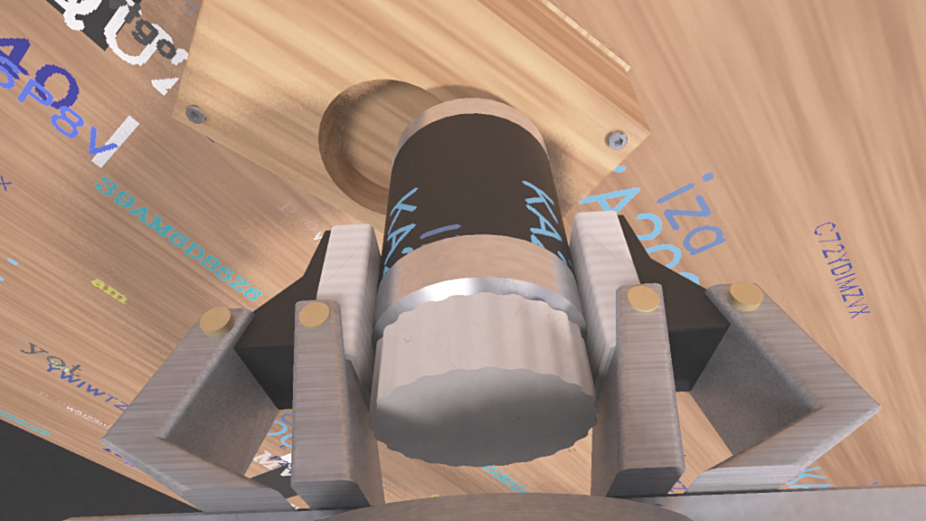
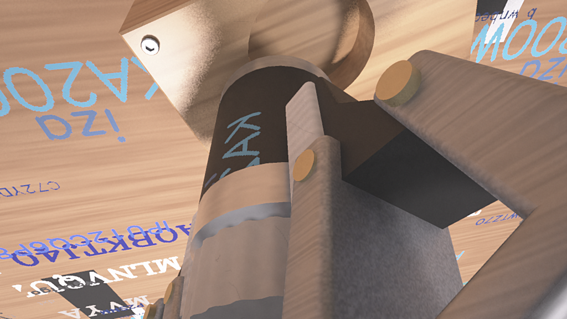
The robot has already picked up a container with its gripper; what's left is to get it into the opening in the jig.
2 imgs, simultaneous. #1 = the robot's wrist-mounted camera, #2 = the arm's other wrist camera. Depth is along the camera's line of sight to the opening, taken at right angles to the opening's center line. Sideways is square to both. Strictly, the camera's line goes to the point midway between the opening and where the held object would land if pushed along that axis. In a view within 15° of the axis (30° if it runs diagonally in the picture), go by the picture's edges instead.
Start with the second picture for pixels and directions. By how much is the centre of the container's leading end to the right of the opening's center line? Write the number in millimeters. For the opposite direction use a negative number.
-16
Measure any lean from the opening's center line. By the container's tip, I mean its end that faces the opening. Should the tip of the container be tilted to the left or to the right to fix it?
The tip should be tilted to the left.
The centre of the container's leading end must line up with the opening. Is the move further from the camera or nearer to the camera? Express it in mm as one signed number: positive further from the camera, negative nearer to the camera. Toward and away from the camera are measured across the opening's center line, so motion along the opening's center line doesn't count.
-10
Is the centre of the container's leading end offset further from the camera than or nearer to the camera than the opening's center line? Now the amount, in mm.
Further, 10 mm
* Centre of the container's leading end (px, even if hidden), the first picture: [469, 162]
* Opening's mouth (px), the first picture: [394, 155]
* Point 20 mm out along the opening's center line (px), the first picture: [376, 200]
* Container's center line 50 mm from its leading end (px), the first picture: [479, 338]
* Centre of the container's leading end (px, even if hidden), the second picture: [279, 106]
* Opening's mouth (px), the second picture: [312, 49]
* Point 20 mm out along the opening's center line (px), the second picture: [333, 83]
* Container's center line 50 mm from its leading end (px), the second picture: [283, 250]
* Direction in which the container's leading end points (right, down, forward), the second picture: [-0.03, -0.71, 0.71]
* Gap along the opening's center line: 4 mm
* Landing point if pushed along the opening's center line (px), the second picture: [276, 99]
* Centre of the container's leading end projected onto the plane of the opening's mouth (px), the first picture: [471, 155]
